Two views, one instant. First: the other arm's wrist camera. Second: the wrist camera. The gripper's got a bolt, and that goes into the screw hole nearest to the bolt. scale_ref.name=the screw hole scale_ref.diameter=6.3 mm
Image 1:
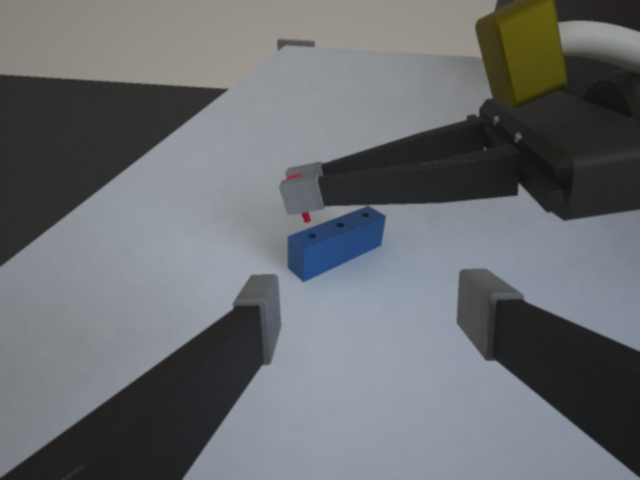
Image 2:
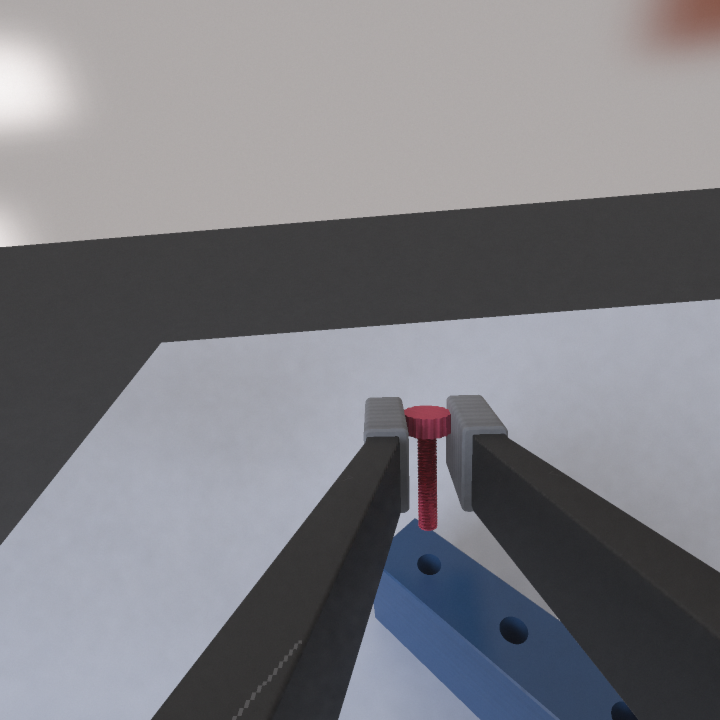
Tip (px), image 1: (307, 221)
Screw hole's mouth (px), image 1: (311, 236)
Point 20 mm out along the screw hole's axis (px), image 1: (312, 209)
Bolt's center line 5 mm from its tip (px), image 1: (305, 214)
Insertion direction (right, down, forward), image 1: [-0.05, 0.83, 0.56]
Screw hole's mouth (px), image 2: (429, 564)
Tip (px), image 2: (427, 526)
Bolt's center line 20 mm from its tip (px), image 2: (427, 452)
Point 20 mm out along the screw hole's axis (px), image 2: (428, 510)
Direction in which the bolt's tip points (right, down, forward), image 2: [0.03, 0.98, 0.17]
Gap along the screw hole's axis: 0.0111 m
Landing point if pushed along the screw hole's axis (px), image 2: (428, 554)
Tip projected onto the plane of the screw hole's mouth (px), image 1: (307, 235)

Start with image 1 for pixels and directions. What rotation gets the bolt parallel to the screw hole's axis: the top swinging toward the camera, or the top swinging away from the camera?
Toward

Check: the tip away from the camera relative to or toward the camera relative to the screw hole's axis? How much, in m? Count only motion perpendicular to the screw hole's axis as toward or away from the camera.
Away, 0.0004 m

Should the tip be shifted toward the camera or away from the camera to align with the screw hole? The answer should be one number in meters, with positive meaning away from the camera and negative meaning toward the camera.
-0.0004
